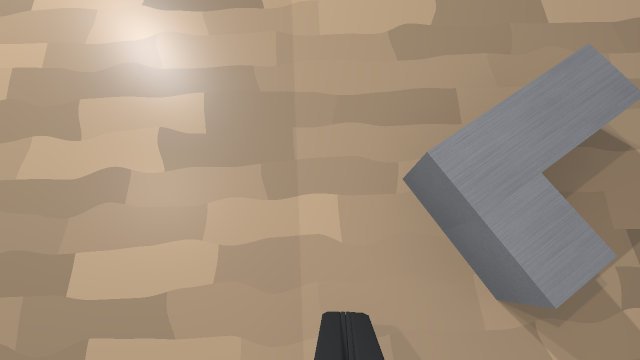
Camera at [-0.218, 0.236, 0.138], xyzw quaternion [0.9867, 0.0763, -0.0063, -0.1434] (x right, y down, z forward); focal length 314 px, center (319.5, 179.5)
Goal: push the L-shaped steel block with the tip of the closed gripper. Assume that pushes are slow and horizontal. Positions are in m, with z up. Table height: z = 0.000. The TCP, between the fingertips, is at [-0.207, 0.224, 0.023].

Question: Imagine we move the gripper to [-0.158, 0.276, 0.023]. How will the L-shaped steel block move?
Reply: It slides along with almost no turn.
